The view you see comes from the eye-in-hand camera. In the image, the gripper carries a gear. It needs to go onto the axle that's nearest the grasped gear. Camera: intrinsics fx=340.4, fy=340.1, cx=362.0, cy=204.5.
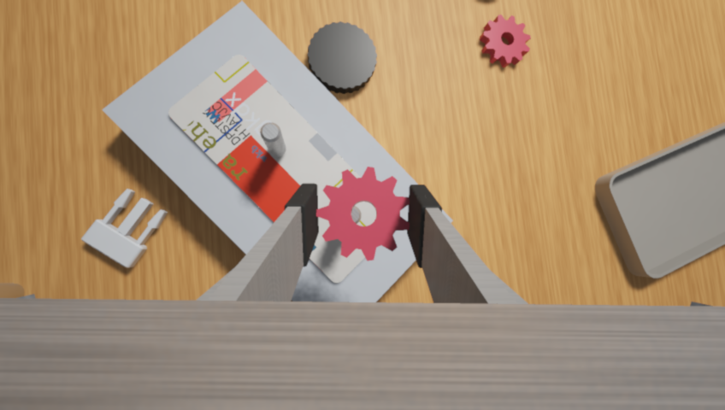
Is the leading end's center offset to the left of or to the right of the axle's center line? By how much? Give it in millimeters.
2.5 mm right
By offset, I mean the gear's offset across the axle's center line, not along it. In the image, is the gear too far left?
No
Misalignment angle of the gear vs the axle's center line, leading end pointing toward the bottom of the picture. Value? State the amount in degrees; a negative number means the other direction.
-1
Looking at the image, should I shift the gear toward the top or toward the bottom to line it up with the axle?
Shift it toward the top of the image.
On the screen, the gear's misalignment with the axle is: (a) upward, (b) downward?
(b) downward
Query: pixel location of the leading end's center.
(363, 214)
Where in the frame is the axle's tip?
(351, 215)
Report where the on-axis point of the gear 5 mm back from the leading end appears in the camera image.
(363, 213)
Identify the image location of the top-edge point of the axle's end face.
(351, 207)
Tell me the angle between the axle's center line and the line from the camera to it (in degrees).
7
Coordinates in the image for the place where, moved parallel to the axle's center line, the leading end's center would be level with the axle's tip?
(355, 217)
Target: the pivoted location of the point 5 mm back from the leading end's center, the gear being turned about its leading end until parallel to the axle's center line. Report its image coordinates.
(365, 213)
